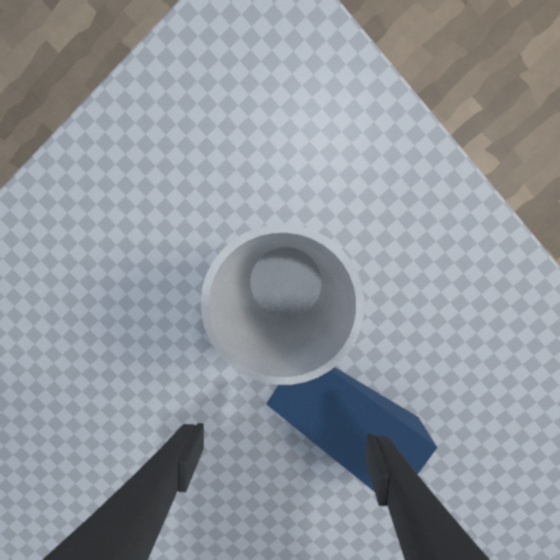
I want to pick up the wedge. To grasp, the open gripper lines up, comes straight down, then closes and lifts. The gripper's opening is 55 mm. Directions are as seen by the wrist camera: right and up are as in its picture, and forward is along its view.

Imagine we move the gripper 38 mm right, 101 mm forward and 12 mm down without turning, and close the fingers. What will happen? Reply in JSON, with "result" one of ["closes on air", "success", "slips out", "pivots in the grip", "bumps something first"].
{"result": "slips out"}

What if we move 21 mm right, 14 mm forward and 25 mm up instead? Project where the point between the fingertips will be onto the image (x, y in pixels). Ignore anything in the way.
[339, 360]

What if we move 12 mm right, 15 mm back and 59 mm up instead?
[323, 264]

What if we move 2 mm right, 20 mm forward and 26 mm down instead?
[289, 487]

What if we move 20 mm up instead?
[284, 381]
